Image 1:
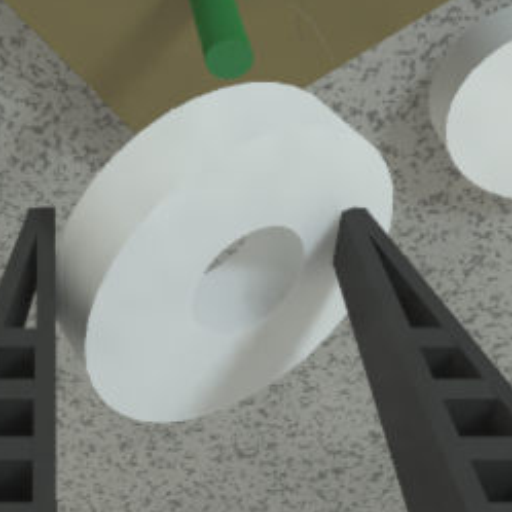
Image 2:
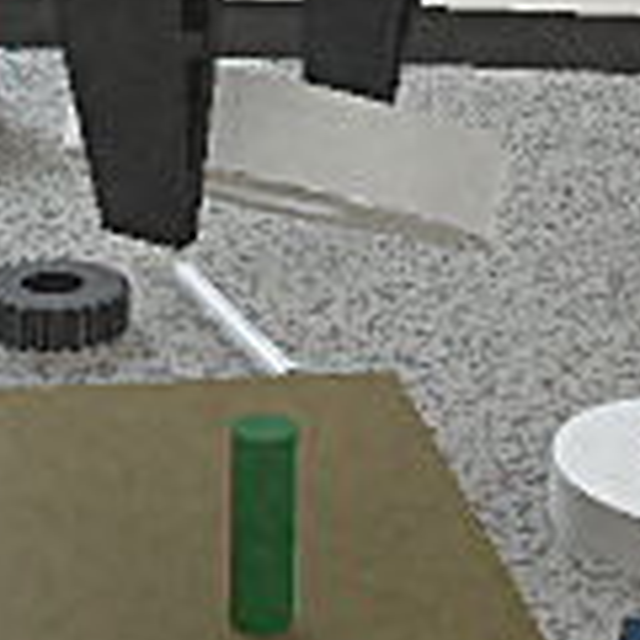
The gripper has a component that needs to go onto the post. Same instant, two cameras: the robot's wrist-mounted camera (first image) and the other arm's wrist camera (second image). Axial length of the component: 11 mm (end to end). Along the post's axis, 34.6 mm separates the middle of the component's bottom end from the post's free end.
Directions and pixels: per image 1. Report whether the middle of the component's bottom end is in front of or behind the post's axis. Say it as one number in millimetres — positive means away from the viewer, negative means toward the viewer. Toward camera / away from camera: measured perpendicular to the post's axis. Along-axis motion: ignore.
+4
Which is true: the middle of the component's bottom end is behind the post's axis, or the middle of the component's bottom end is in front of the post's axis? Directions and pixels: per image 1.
Behind
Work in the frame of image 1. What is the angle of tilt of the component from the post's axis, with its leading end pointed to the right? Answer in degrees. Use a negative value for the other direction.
-24
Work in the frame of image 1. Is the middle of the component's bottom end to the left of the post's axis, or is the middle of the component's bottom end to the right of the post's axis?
Left
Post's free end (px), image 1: [229, 59]
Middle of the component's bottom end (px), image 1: [206, 228]
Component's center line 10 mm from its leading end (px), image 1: [245, 276]
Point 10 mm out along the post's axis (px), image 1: [239, 93]
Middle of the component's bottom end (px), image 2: [277, 200]
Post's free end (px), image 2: [264, 426]
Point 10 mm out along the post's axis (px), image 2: [266, 356]
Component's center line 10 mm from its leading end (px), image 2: [295, 118]
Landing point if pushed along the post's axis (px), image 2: [271, 462]
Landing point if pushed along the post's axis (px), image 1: [177, 87]
